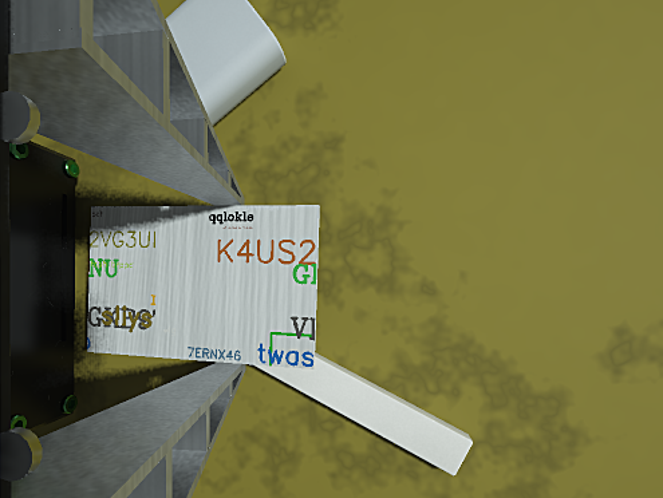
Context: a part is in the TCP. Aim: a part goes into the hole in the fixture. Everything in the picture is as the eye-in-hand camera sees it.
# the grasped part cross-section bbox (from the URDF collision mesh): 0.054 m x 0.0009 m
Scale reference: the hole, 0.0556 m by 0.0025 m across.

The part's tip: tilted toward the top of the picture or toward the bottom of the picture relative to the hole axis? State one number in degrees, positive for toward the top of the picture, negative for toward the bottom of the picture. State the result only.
1
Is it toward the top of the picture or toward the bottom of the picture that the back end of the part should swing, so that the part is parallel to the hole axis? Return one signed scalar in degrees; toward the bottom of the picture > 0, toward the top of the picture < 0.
-1
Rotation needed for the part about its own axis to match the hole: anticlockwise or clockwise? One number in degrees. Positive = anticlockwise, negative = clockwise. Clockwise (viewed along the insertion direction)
0
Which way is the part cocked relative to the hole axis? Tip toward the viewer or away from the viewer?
Away
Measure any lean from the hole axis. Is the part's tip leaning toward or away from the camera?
It's leaning away from the camera.
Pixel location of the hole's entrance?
(64, 267)
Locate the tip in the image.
(89, 279)
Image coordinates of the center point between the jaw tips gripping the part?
(234, 284)
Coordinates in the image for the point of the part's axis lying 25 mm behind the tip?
(150, 281)
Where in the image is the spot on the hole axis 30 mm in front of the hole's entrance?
(137, 267)
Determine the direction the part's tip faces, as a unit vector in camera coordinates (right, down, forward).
[-0.98, -0.03, 0.19]
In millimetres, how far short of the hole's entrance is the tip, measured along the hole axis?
10.9 mm
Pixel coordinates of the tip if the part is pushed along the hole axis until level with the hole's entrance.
(63, 279)
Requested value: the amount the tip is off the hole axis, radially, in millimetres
4.2 mm
